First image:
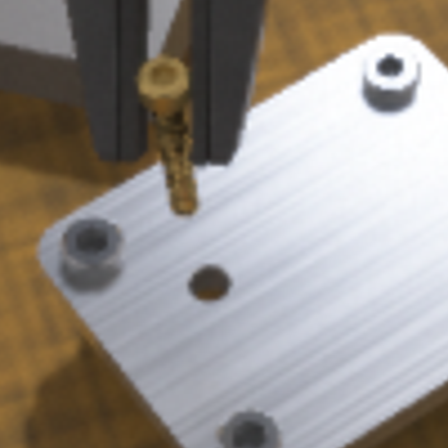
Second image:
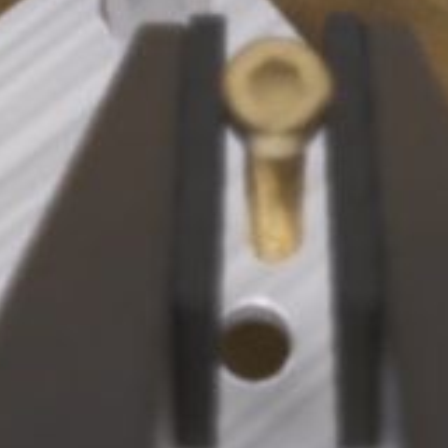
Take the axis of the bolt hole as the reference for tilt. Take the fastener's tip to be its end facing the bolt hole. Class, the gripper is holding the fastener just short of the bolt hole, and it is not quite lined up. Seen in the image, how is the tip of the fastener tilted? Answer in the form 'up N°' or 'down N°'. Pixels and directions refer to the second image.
down 3°
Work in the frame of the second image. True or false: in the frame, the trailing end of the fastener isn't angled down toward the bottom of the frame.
True
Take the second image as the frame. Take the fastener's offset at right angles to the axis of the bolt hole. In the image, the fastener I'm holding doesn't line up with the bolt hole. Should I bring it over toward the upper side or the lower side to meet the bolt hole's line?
lower
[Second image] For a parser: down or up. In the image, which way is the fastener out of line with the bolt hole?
up
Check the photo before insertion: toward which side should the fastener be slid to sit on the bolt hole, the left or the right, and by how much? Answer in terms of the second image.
The left, 1.1 mm
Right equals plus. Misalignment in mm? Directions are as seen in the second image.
1.1 mm
